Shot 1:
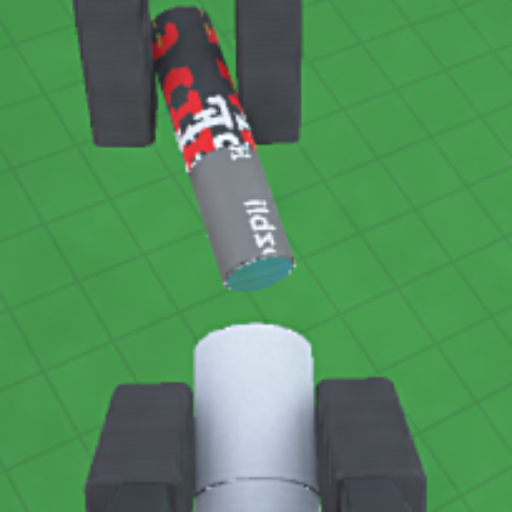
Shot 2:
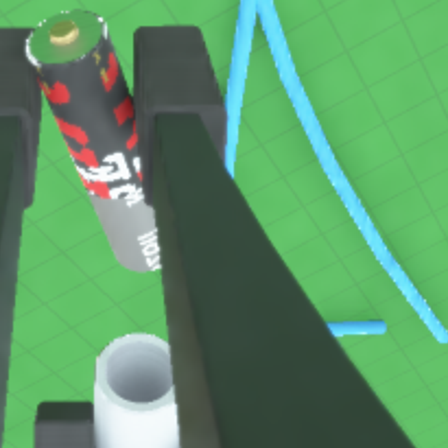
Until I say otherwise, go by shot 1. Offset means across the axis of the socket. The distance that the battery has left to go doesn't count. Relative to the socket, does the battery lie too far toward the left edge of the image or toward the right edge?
It lies too far toward the right edge.
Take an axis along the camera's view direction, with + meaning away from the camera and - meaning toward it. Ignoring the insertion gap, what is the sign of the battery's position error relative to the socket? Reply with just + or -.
+
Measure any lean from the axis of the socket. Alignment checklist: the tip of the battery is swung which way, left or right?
right
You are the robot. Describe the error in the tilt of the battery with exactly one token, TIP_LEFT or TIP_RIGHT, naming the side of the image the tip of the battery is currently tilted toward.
TIP_RIGHT
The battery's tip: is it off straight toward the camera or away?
Away, by 5°.
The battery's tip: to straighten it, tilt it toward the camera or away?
Toward, by 5°.
